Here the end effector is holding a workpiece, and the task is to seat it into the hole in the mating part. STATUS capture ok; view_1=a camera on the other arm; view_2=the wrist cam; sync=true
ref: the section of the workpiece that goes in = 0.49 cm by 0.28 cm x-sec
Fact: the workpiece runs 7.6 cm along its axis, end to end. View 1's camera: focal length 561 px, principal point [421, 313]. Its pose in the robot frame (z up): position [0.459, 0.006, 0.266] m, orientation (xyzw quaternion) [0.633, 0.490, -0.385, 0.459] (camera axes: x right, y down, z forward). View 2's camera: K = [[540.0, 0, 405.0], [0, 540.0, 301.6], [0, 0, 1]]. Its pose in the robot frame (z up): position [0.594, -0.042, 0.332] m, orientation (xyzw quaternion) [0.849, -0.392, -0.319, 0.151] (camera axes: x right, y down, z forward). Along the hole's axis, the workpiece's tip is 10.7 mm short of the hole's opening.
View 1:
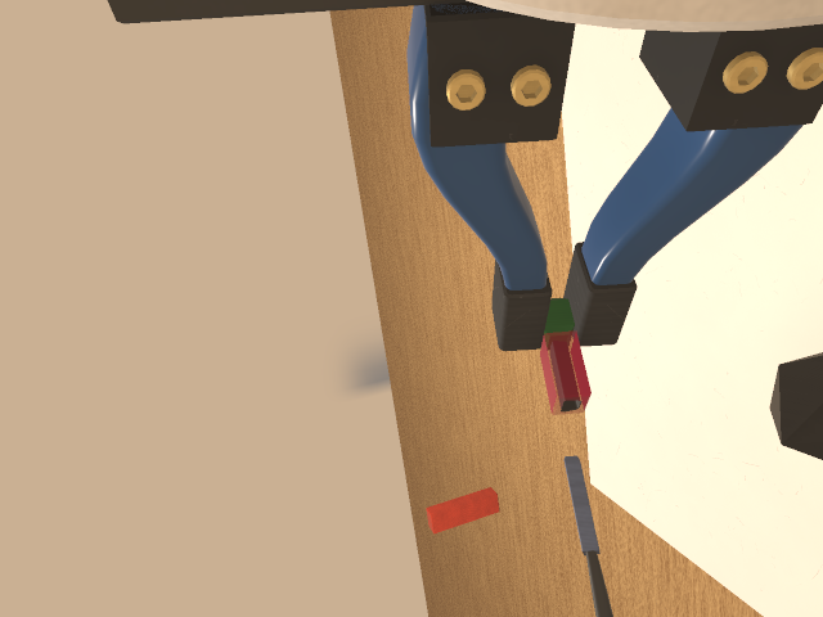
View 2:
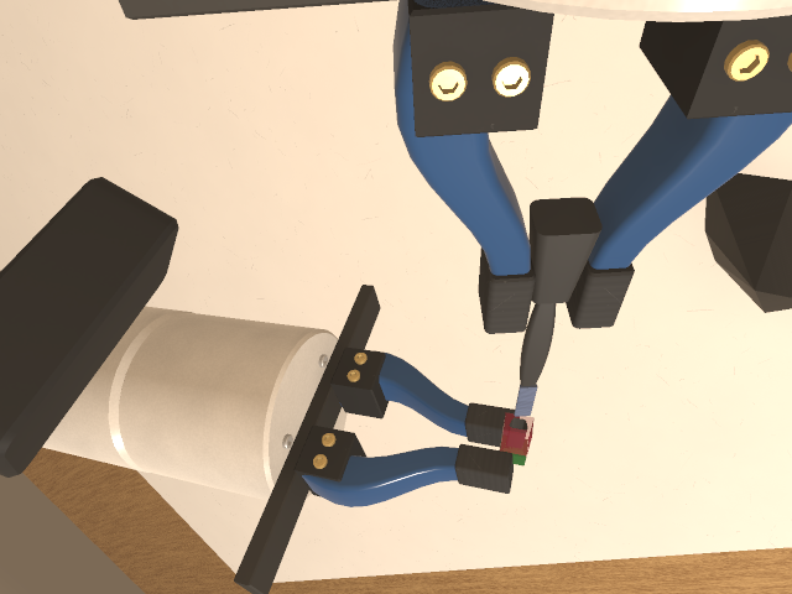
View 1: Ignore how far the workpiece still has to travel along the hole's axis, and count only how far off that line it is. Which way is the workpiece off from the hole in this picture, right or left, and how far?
Left, 2.0 mm
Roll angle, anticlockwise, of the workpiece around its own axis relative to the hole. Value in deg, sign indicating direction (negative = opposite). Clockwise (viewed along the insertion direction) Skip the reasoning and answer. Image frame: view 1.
14
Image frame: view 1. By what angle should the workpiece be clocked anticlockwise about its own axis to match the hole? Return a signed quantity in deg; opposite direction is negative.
-14
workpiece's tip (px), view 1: [572, 459]
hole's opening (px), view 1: [571, 405]
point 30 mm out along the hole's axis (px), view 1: [607, 569]
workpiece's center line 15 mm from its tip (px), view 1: [589, 543]
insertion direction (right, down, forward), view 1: [-0.05, -0.83, 0.55]
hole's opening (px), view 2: [518, 423]
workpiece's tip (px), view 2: [521, 412]
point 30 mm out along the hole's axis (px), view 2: [530, 371]
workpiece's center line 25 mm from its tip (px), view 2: [531, 365]
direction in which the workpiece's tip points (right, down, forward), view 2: [0.06, 0.64, 0.77]
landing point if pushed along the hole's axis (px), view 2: [517, 429]
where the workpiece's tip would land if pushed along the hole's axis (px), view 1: [561, 406]
